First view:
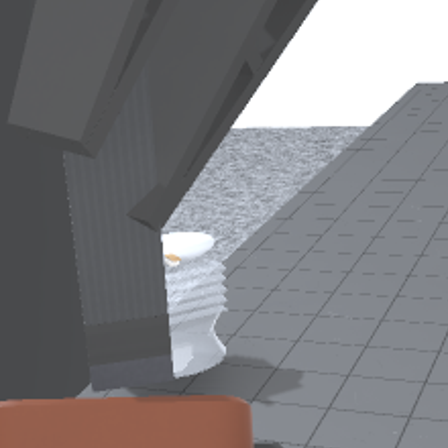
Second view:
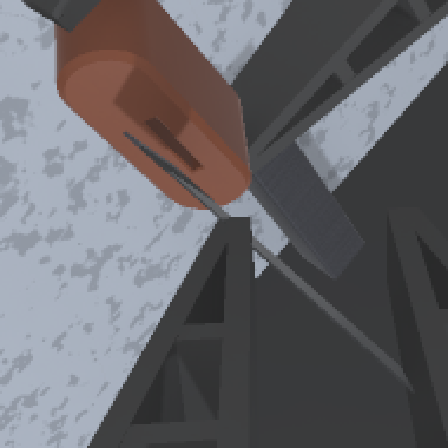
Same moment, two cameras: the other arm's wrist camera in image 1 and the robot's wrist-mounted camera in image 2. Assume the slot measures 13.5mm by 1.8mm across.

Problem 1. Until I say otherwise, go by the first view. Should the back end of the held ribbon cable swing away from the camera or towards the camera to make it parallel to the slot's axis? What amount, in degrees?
32.6° away

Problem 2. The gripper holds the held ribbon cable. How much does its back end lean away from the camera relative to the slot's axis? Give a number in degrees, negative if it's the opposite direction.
-32.6

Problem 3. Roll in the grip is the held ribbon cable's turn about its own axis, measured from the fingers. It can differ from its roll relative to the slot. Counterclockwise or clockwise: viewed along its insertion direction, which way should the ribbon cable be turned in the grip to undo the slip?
It should be turned clockwise in the grip.

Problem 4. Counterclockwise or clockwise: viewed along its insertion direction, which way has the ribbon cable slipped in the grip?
It has slipped counterclockwise in the grip.

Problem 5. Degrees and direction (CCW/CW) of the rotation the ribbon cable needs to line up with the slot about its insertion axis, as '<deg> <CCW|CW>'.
4.7 CW

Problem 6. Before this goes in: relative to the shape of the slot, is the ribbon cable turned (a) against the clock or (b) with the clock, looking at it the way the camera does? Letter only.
a

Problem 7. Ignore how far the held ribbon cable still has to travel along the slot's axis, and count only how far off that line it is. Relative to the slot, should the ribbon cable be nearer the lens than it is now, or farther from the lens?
Nearer

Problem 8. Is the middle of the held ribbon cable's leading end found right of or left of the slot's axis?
Right

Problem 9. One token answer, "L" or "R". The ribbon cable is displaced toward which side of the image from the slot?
R

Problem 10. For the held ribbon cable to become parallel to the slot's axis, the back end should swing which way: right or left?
Right

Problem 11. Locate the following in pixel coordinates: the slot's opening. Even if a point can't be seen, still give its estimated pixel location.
[102, 404]

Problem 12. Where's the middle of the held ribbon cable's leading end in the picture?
[133, 385]

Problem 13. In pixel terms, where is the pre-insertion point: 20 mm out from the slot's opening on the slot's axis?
[98, 271]

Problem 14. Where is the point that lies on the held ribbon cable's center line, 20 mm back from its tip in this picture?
[119, 249]

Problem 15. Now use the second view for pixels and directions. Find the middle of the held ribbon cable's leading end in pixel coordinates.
[149, 149]

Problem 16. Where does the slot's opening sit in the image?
[174, 146]

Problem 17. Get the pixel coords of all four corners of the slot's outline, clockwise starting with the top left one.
[143, 123], [154, 118], [203, 167], [193, 171]

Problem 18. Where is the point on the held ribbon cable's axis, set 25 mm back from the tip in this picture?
[258, 247]

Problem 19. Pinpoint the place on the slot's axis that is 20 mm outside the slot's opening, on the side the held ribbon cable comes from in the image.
[186, 260]

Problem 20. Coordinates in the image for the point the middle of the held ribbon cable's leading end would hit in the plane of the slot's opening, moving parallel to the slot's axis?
[147, 133]

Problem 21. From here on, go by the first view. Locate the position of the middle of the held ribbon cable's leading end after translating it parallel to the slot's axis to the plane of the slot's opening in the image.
[134, 406]
